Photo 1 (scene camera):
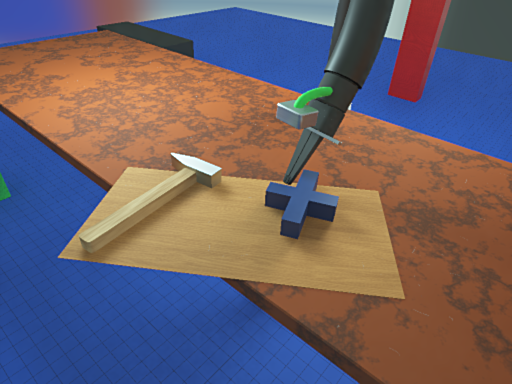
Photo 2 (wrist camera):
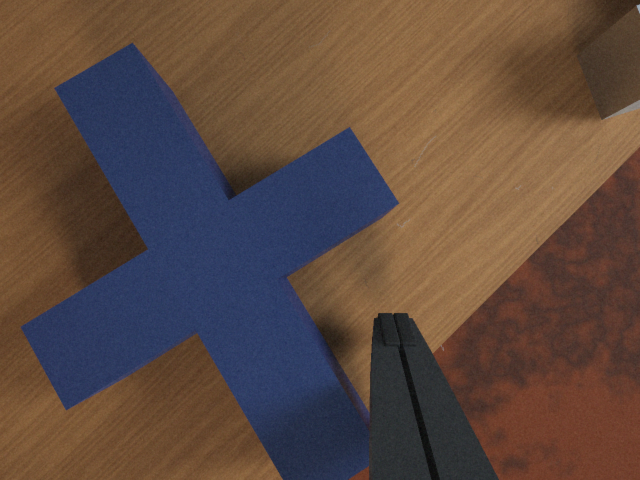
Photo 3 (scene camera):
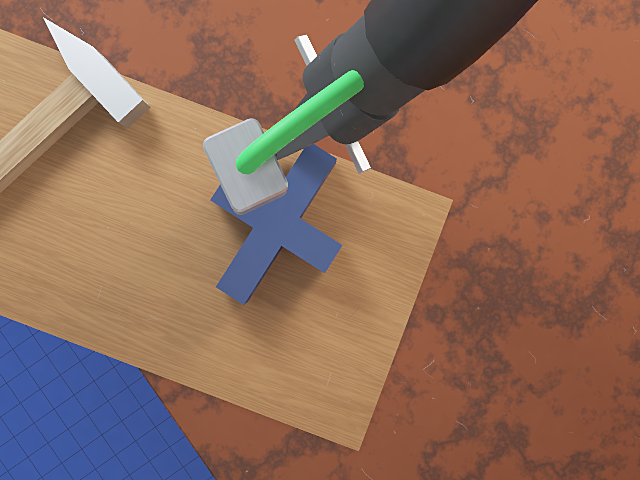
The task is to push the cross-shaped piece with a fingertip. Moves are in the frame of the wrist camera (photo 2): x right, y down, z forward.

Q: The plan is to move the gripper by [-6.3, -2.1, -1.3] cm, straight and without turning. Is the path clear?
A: No.

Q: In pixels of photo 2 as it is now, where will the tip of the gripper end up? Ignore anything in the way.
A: [198, 267]
